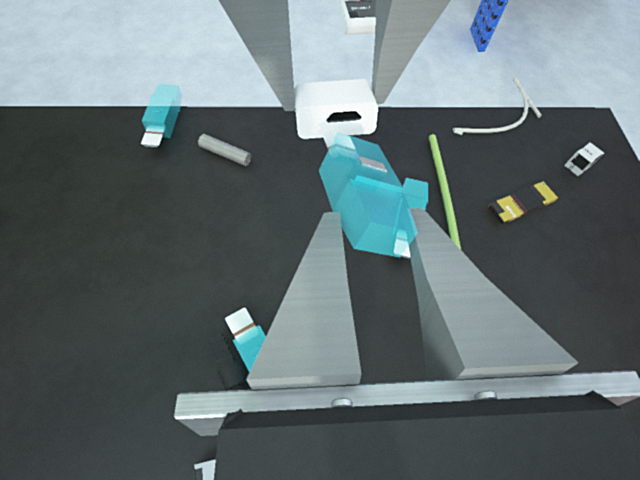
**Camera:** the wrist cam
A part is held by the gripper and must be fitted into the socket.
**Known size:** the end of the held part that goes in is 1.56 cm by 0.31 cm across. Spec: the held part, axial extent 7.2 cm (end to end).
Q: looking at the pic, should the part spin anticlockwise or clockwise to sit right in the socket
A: anticlockwise

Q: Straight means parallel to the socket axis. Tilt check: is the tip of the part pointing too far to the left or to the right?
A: left

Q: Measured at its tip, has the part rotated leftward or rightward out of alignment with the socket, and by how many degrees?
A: Leftward, 7°

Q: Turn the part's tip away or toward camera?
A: toward

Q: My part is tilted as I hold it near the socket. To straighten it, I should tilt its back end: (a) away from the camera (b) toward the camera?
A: a

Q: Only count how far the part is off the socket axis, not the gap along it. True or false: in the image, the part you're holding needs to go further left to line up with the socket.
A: False

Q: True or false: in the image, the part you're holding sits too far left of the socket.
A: True

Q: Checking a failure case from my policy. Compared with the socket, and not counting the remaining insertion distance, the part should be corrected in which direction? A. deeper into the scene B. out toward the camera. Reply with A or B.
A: A

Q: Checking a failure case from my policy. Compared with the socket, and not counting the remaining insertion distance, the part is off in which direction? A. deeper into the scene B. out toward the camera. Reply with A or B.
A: B

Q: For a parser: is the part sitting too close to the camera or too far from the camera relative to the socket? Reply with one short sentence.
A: It is too close to the camera.
